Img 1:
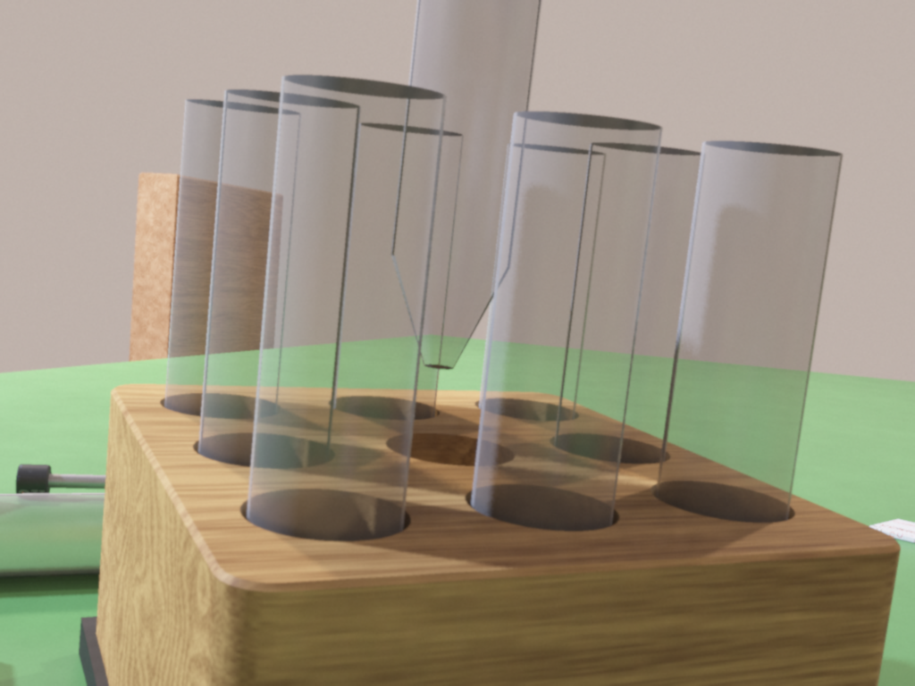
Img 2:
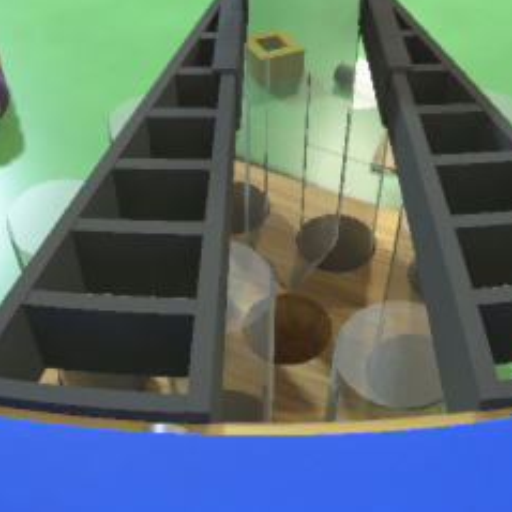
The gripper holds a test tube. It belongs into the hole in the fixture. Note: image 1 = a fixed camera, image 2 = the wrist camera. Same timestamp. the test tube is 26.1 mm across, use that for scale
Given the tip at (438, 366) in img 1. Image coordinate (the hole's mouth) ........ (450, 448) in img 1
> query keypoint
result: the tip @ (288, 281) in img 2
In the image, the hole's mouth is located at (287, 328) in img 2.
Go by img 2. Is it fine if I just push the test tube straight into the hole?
Not yet. Move the test tube 5.7 mm closer to the camera. Then guide it straight in.
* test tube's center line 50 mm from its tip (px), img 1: (464, 137)
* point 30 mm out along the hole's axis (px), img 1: (464, 313)
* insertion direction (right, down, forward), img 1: [-0.10, 0.99, 0.13]
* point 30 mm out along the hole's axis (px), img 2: (289, 269)
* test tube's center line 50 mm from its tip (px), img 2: (295, 160)
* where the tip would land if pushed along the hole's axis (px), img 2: (286, 314)
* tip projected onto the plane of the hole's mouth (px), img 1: (430, 442)
